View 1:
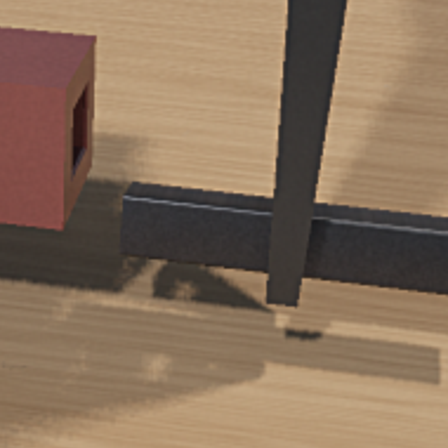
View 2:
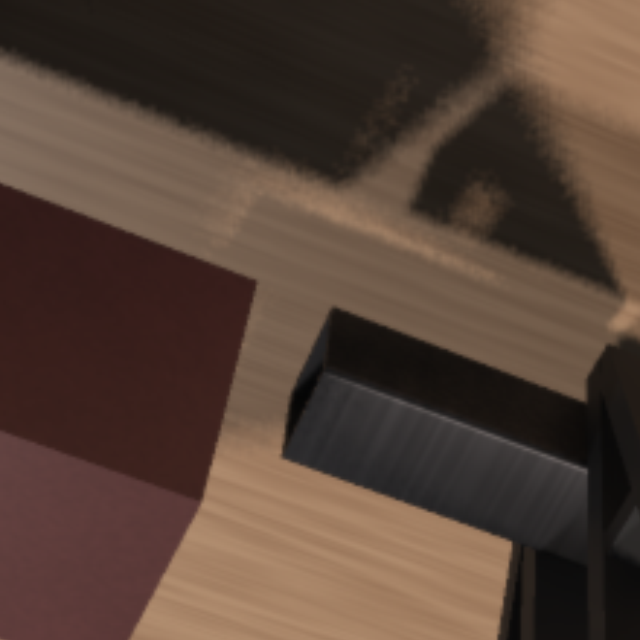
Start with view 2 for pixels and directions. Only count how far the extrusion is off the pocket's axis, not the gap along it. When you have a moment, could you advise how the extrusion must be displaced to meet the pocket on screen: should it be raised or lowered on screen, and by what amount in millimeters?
Lowered, 11 mm
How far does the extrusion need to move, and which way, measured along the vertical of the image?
11 mm toward the bottom
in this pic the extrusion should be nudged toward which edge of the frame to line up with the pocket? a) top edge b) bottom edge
b
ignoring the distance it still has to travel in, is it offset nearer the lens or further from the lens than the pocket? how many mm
further from the lens, 10 mm
